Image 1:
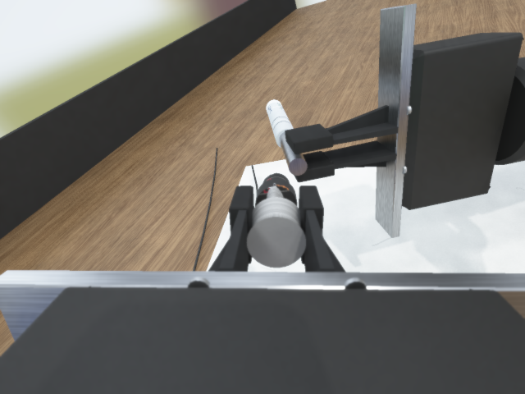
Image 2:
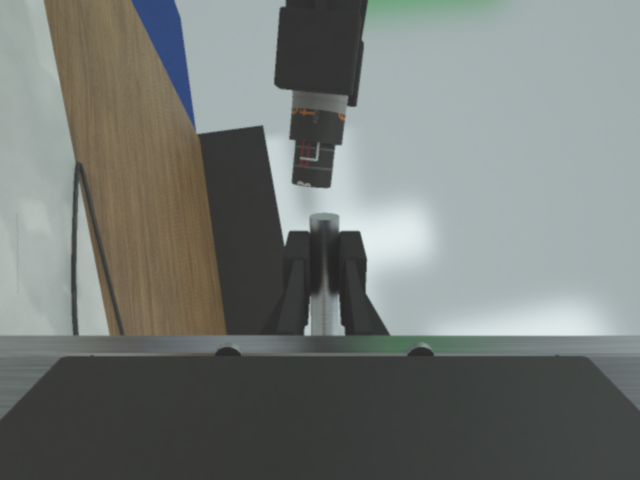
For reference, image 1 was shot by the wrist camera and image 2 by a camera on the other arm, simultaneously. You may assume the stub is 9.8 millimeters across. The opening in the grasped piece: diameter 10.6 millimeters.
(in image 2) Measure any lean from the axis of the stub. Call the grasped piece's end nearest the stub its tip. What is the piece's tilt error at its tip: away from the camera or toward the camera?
The tip is off by 5° toward the camera.
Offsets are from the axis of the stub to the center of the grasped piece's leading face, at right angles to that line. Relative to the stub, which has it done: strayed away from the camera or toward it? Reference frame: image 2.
away
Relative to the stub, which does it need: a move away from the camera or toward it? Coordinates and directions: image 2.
toward
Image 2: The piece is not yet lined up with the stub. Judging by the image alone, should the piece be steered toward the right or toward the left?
Toward the right
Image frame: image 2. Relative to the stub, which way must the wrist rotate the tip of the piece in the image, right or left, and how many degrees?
Right, 6 degrees
